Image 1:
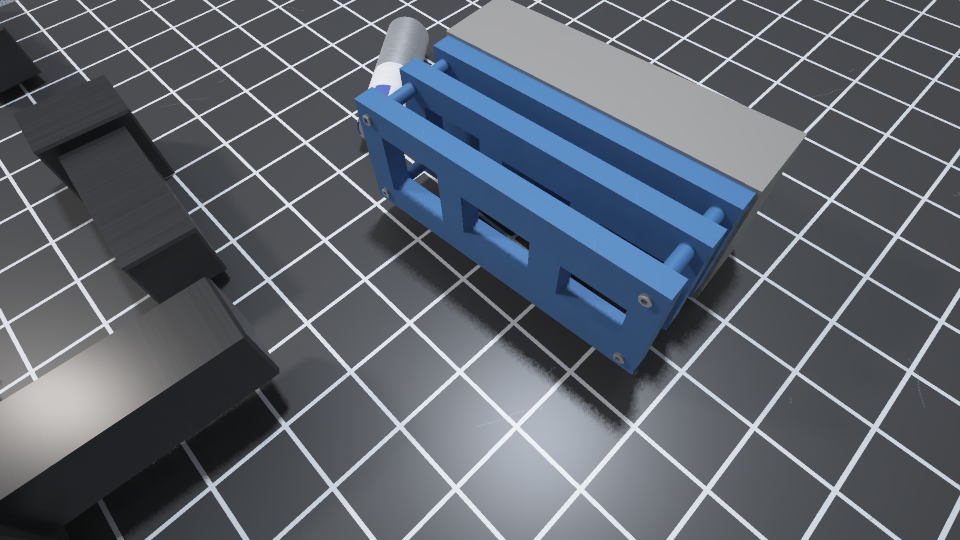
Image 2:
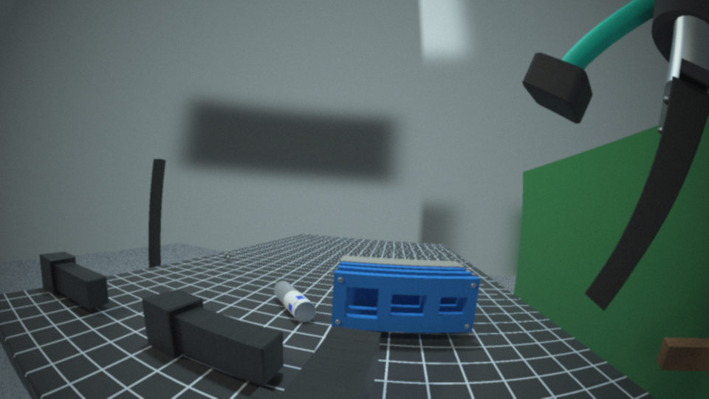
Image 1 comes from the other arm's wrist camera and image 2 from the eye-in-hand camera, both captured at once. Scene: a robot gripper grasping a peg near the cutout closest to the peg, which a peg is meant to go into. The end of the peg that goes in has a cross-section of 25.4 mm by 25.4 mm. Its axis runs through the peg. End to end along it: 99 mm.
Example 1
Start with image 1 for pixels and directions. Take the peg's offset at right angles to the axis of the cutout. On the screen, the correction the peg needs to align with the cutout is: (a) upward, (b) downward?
(a) upward
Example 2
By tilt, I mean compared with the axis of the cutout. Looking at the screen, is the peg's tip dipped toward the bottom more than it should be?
Yes
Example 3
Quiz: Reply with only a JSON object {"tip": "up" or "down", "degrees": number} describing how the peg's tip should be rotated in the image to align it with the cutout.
{"tip": "up", "degrees": 6}
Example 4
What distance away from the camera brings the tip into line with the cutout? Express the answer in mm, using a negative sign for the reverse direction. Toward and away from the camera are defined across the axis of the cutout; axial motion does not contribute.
-2
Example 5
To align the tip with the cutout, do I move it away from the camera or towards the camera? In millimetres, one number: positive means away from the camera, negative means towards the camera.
-2
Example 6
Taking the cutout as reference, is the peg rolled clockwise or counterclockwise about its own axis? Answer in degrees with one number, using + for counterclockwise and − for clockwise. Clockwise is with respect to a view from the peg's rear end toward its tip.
+1
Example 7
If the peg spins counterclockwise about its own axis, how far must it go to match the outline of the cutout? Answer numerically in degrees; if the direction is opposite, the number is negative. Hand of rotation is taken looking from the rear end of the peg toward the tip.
-1
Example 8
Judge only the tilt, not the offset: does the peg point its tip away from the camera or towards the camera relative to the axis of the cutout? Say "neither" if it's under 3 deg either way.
towards
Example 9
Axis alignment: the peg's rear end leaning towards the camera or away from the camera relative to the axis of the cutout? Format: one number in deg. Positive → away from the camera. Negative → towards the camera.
+7
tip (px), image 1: (245, 324)
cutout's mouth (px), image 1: (413, 182)
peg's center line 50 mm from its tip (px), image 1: (77, 436)
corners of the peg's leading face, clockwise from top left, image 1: (210, 279), (245, 316), (279, 368), (246, 334)
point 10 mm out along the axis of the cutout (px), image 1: (392, 199)
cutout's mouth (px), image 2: (361, 303)
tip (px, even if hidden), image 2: (356, 348)
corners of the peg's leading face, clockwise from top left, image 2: (336, 327), (379, 333), (375, 368), (334, 362)
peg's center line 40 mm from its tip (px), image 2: (335, 391)
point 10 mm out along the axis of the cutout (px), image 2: (361, 307)
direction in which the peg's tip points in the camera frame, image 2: [0.24, 0.03, 0.97]
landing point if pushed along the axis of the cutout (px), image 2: (362, 306)
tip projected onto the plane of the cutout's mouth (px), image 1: (415, 187)
